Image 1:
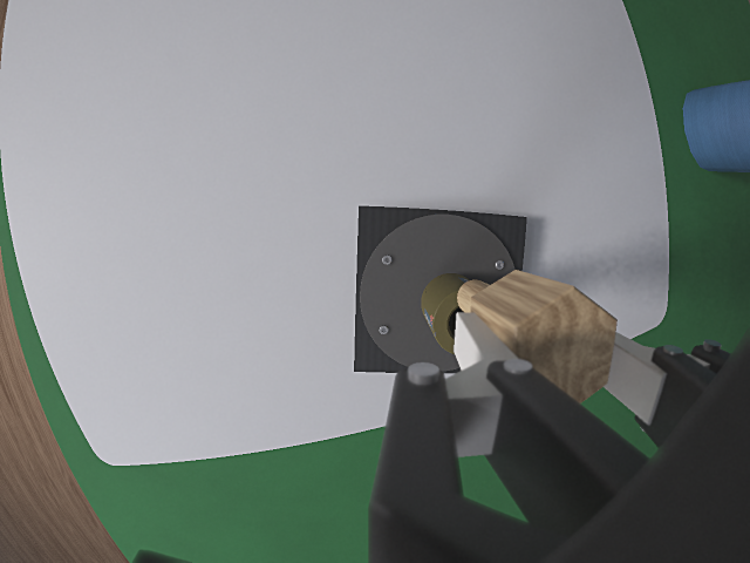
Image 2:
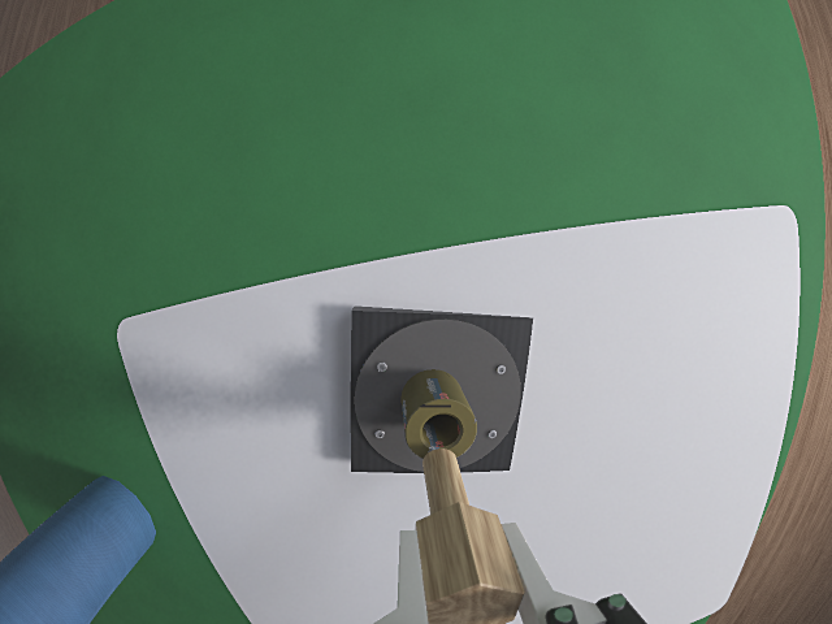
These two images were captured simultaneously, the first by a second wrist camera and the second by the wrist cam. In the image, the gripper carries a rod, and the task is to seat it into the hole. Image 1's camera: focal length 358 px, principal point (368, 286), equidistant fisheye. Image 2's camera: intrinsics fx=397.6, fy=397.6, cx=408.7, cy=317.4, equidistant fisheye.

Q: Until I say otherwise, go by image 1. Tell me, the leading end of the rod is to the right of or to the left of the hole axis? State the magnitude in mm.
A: right, 1 mm
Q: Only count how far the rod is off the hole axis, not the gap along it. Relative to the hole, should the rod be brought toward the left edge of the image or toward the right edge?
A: It should be brought toward the left edge.
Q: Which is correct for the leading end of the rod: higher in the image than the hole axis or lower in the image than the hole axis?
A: higher
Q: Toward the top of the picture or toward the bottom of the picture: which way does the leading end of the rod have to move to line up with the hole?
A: down
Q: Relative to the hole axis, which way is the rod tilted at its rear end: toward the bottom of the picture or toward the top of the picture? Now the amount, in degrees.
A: up, 4°
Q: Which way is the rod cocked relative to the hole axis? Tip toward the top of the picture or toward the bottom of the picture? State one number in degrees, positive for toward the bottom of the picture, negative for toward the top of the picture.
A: 4
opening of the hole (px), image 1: (467, 323)
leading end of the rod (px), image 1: (474, 297)
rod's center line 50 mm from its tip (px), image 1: (526, 330)
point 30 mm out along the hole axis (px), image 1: (490, 350)
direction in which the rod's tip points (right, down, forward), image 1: [0.00, -0.15, 0.99]
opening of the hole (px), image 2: (441, 432)
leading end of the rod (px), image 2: (439, 462)
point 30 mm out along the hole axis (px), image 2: (453, 474)
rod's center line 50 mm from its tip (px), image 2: (460, 556)
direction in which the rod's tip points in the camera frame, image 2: [-0.07, -0.28, 0.96]
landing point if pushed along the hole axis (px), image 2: (438, 457)
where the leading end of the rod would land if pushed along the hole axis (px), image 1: (471, 294)
